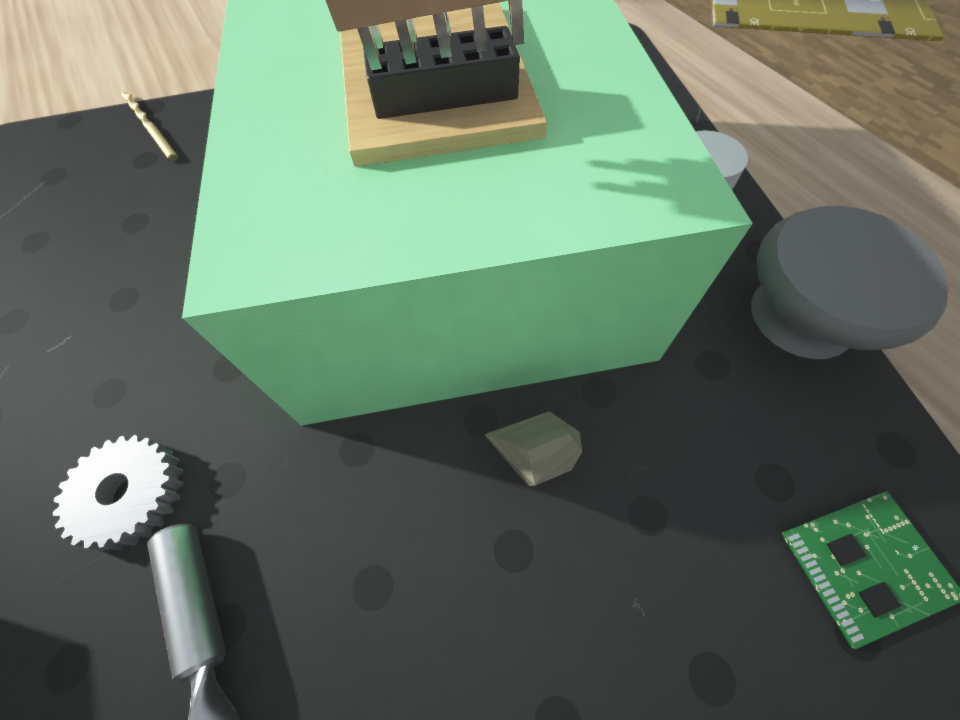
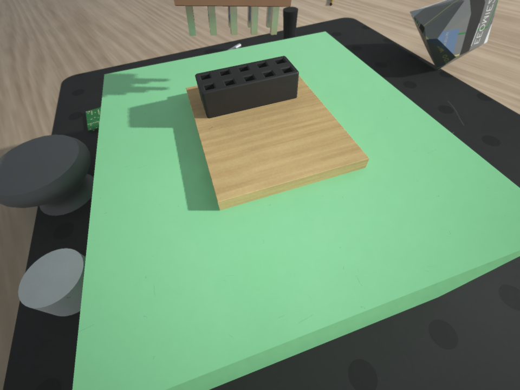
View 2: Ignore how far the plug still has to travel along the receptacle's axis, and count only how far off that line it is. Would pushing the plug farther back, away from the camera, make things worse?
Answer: Yes
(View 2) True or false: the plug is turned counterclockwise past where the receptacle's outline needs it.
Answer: False
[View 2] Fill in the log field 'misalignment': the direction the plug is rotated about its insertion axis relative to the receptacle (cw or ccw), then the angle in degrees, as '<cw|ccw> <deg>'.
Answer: cw 7.4
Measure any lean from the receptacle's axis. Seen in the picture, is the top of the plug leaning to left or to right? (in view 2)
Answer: right
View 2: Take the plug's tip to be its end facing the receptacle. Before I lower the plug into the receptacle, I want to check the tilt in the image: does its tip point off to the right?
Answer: No
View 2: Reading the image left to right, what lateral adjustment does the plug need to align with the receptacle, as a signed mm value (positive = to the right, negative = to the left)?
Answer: +4 mm
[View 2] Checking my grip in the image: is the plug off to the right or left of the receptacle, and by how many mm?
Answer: Left, 4 mm
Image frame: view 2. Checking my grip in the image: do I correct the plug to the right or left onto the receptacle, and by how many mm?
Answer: Right, 4 mm
